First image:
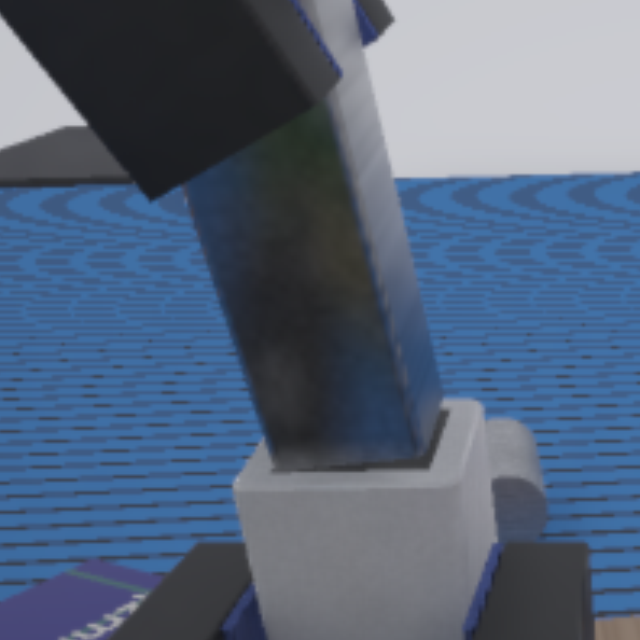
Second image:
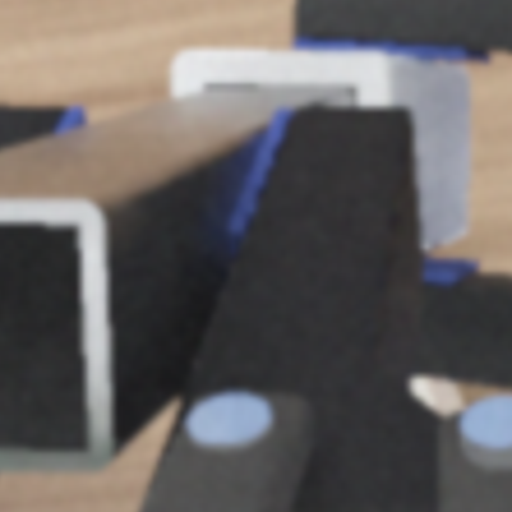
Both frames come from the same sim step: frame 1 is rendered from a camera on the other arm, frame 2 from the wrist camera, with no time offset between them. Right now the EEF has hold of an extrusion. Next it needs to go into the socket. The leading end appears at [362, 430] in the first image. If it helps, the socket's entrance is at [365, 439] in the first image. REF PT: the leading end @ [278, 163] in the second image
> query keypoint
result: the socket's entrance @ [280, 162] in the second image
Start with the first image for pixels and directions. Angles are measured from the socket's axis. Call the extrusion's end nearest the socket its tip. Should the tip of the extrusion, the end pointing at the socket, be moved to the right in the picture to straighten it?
No

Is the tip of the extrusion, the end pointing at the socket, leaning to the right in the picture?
Yes

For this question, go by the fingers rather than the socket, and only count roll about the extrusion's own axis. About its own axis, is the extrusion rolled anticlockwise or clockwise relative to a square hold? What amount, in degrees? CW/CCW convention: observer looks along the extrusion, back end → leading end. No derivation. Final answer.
0°

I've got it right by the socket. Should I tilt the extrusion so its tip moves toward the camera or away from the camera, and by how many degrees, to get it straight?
Tip toward the camera, 2°

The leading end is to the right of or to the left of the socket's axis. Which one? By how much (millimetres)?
Left, 0.1 mm

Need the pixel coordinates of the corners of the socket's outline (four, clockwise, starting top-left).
[306, 412], [451, 409], [429, 469], [269, 473]

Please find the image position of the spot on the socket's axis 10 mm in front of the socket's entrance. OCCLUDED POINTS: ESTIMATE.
[349, 345]

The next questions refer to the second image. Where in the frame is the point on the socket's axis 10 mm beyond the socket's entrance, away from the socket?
[251, 166]

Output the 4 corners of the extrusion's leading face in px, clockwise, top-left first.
[199, 86], [353, 87], [356, 240], [204, 239]

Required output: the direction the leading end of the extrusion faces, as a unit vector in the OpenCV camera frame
[0.04, -0.15, 0.99]

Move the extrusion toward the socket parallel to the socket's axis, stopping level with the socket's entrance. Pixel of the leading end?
[281, 163]

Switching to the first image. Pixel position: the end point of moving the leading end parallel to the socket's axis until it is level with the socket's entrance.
[364, 440]
